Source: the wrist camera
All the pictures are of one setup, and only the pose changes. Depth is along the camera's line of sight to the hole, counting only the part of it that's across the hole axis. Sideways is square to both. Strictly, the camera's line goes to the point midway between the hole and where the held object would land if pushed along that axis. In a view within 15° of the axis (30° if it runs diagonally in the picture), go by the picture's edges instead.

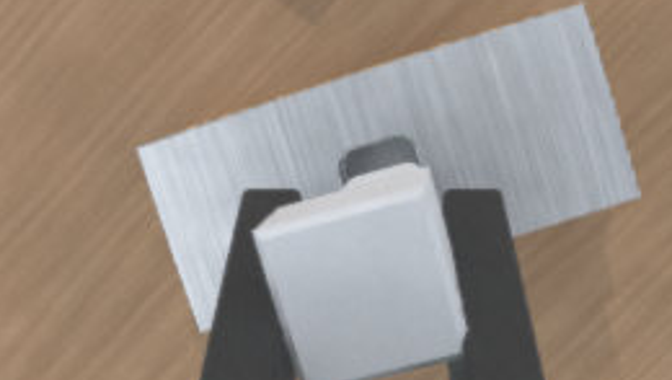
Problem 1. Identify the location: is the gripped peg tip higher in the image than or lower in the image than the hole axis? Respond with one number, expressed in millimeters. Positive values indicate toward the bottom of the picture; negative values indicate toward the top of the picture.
1.7
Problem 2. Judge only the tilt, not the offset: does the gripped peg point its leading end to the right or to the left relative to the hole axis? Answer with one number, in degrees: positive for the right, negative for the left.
2
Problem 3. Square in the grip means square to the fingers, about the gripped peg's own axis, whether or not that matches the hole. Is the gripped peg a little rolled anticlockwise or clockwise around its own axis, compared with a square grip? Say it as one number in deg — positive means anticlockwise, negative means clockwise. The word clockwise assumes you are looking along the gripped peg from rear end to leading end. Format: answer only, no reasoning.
16
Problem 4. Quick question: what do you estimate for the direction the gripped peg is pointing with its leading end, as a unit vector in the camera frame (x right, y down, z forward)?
[0.07, -0.17, 0.98]

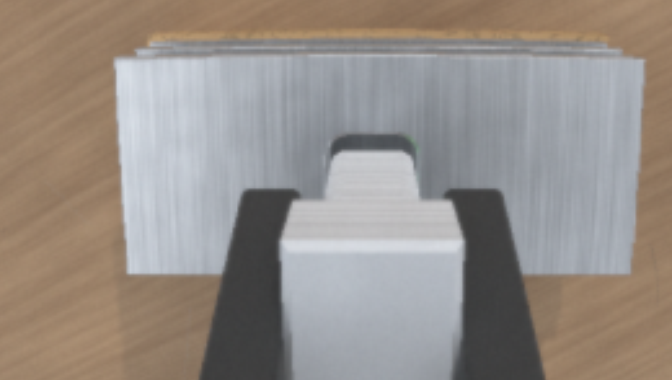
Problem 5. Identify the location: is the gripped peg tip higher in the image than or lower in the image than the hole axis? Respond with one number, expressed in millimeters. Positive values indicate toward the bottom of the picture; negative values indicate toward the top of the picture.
0.0
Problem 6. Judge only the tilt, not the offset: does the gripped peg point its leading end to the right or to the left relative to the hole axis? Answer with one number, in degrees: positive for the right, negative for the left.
0
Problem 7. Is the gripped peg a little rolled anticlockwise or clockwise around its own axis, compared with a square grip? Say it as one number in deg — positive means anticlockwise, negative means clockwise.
0
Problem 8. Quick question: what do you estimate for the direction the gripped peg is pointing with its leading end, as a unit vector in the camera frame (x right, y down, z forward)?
[0.00, -0.28, 0.96]

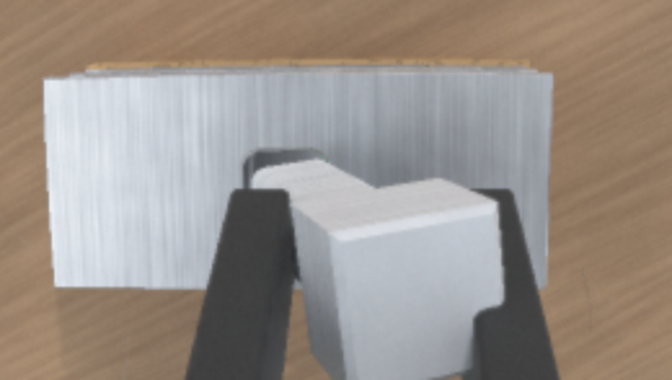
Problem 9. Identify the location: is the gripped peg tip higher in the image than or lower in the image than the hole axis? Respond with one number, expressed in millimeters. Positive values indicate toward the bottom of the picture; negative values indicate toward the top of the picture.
-0.7
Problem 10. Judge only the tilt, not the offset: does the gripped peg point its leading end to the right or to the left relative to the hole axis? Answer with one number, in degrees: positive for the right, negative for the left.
-18
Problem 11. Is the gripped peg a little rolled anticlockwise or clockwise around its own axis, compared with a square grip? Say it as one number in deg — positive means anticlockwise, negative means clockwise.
6
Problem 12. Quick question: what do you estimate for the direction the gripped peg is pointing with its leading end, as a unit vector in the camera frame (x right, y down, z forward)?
[-0.31, -0.20, 0.93]

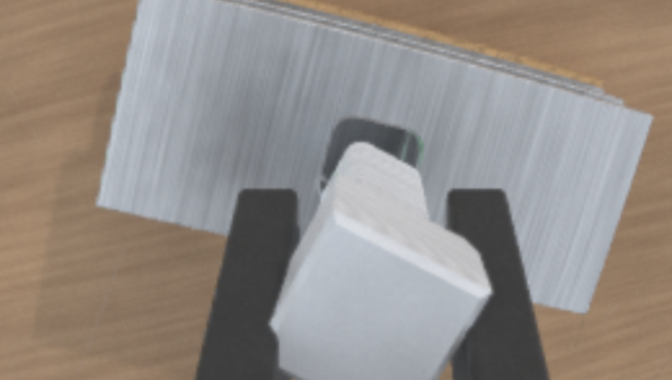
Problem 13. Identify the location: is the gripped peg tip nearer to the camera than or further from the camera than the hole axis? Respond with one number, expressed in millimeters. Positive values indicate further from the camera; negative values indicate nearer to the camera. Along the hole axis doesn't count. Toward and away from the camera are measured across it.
1.8
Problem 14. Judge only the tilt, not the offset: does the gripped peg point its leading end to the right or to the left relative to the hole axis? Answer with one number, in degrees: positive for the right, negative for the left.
5
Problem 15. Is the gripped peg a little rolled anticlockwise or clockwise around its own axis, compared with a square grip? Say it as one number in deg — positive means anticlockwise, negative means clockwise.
-29
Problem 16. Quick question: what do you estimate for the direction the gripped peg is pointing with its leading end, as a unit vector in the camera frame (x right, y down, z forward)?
[0.00, -0.28, 0.96]

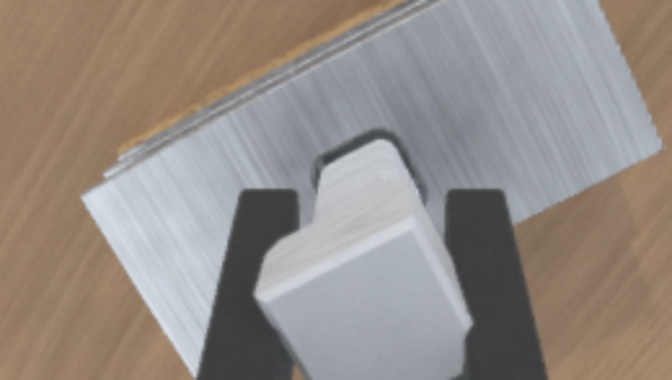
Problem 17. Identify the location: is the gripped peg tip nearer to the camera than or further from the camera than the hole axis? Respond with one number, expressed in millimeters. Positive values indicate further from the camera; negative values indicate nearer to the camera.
0.3
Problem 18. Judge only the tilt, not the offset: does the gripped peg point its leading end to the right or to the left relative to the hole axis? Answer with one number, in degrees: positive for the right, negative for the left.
0
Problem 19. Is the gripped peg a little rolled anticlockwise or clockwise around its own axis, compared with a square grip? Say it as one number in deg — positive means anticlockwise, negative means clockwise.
28
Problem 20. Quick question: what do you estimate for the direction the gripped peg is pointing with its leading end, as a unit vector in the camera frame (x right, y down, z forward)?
[-0.01, -0.29, 0.96]

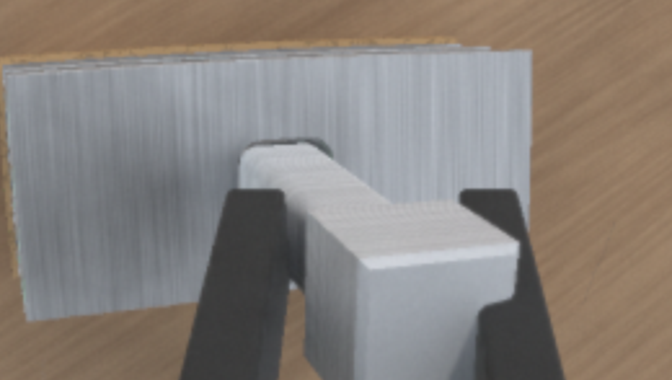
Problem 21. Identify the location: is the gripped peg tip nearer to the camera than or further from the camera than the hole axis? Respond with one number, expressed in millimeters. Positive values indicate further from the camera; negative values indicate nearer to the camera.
-2.2
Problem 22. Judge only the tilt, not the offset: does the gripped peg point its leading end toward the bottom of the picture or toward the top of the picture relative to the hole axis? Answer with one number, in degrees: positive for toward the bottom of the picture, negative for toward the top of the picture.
-5
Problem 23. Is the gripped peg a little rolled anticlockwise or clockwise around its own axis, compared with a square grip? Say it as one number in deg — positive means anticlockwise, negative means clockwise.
-3
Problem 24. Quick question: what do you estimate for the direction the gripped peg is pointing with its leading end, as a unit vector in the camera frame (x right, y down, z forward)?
[-0.38, -0.31, 0.87]

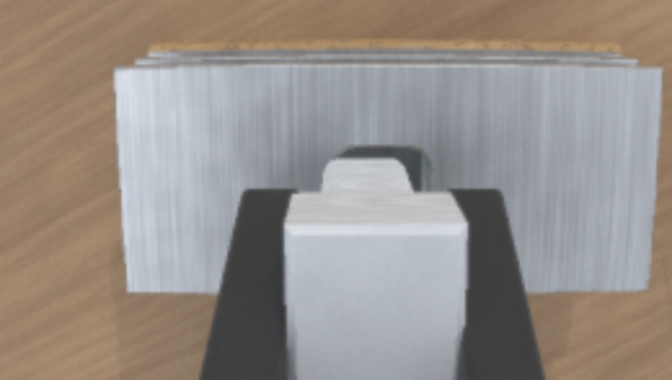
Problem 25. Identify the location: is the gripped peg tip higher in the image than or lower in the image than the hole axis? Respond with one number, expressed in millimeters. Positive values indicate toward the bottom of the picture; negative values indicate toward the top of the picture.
0.6
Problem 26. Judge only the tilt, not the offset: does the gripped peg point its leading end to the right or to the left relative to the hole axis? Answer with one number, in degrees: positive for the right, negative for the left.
-1
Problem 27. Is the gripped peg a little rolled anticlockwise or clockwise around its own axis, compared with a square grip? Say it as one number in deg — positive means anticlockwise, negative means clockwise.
0
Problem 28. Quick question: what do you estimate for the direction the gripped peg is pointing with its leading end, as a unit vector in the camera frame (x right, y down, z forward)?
[-0.03, -0.23, 0.97]
